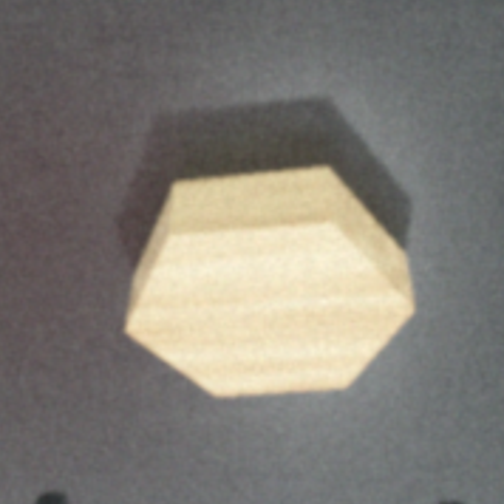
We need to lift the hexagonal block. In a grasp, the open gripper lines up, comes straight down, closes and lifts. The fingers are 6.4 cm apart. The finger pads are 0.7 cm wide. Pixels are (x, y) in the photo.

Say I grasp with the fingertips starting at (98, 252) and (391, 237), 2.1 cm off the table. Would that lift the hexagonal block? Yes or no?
No
